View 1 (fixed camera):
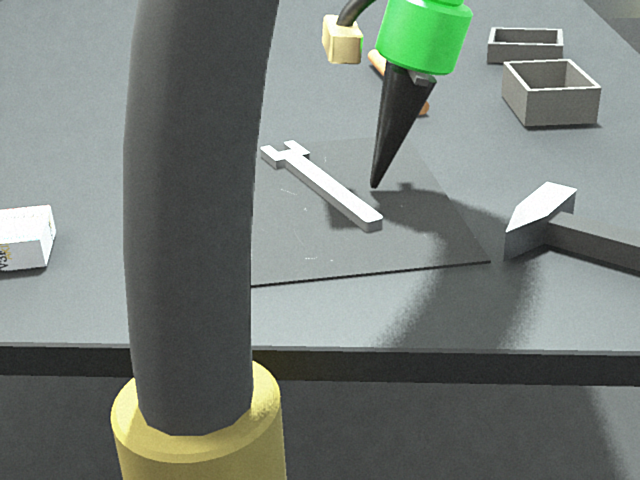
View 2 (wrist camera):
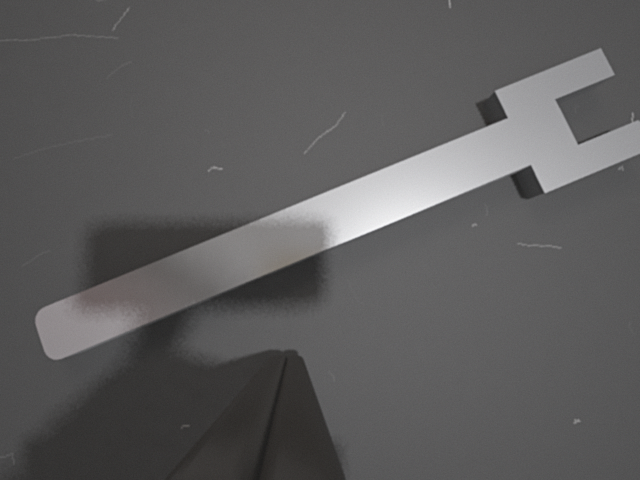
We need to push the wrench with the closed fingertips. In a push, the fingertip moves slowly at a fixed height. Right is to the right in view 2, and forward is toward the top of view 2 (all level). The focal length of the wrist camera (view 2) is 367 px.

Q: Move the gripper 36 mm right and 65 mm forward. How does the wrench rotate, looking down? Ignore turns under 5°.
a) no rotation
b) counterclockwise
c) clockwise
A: a

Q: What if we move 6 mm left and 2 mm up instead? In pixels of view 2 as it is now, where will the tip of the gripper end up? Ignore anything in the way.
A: [266, 363]

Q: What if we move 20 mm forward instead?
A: [287, 293]

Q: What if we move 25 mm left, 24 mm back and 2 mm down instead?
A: [202, 443]
